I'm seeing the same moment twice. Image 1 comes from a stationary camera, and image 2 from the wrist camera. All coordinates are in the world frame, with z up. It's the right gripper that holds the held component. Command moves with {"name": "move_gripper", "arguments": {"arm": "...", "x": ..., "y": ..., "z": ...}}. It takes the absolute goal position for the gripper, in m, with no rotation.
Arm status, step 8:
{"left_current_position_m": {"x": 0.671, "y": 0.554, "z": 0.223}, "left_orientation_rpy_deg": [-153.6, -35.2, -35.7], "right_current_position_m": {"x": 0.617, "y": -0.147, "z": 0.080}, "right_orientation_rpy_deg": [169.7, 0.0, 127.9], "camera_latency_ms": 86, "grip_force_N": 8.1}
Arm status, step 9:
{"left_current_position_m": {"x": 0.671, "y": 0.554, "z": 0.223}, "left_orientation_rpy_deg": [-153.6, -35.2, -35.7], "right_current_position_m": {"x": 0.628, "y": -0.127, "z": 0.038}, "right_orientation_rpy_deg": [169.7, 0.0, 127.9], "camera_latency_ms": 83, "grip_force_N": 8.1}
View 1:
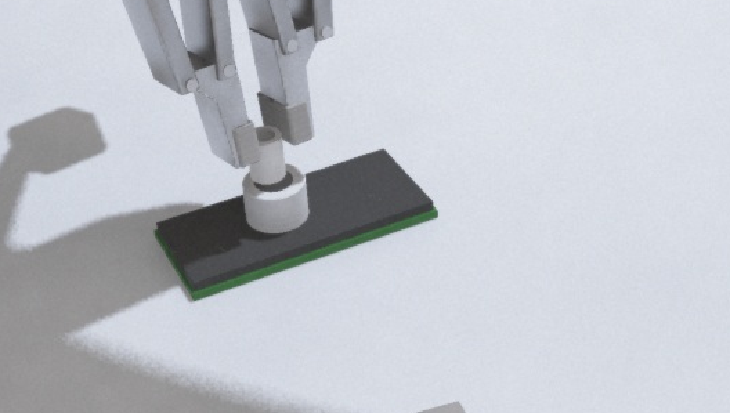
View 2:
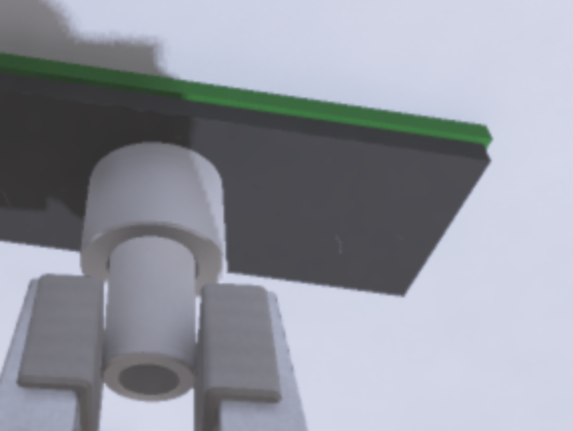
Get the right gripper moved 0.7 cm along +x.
{"name": "move_gripper", "arguments": {"arm": "right", "x": 0.635, "y": -0.127, "z": 0.038}}
